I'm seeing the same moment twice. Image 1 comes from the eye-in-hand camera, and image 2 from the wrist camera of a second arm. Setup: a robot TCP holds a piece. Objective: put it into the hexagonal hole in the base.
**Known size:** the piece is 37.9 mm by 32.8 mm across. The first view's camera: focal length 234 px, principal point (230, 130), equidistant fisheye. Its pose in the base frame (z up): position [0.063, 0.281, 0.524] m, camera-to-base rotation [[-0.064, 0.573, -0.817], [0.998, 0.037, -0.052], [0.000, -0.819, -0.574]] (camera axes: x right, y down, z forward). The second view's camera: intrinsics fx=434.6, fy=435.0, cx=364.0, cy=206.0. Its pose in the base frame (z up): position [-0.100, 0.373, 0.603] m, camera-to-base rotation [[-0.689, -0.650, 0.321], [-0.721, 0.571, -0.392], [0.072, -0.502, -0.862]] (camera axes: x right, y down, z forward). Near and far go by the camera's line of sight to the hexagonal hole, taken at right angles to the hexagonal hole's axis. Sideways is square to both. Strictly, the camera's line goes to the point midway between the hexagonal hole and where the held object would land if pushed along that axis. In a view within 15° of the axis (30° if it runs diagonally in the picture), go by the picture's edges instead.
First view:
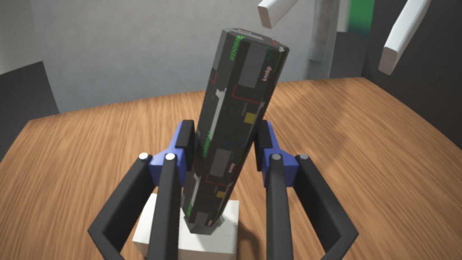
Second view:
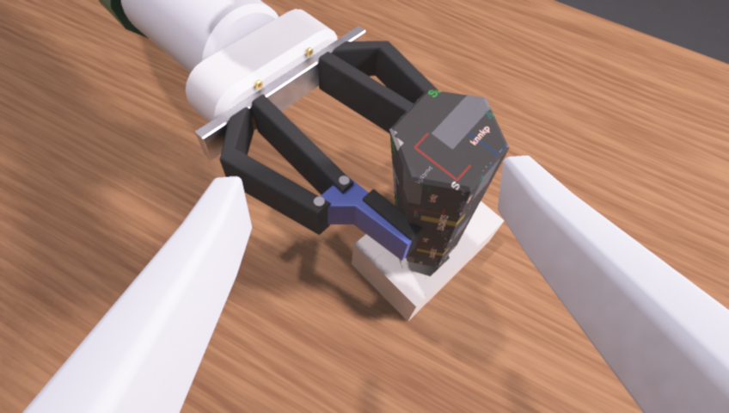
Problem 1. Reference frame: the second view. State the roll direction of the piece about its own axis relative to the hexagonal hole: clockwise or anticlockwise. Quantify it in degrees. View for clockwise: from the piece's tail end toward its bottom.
3.7° anticlockwise
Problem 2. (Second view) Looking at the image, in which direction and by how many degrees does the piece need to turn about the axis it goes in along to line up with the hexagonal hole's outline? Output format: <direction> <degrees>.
clockwise 3.7
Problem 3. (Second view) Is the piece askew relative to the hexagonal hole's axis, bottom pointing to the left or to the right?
right
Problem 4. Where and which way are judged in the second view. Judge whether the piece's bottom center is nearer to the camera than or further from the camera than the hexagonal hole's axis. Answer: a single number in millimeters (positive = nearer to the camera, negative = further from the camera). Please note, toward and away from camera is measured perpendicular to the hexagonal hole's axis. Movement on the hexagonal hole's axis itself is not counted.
-1.0
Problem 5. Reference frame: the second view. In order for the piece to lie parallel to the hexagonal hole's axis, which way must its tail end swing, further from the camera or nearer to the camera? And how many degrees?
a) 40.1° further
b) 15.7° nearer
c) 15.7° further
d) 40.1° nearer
c
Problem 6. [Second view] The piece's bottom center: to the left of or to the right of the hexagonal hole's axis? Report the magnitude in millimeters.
0.5 mm right
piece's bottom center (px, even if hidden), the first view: (201, 210)
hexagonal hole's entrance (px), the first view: (203, 219)
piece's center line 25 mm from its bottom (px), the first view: (207, 191)
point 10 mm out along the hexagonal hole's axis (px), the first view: (202, 212)
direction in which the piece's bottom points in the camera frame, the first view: [-0.27, 0.81, 0.52]
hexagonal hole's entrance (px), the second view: (421, 249)
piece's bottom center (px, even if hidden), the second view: (426, 239)
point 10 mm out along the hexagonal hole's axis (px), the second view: (424, 243)
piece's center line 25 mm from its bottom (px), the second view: (428, 230)
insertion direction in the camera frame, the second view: [-0.07, 0.50, 0.86]
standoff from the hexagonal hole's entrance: 13.9 mm
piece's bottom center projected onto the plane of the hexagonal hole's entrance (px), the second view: (422, 248)
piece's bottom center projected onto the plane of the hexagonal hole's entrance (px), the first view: (202, 218)
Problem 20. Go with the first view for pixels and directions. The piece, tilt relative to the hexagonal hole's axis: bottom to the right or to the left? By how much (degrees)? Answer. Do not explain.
15.9° left
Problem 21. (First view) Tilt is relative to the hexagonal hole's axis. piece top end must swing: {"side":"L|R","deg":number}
{"side":"L","deg":15.9}
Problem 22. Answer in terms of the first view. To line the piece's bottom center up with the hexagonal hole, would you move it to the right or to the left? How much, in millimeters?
1.0 mm right
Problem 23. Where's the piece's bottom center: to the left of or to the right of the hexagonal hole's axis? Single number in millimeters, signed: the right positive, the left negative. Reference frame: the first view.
-1.0
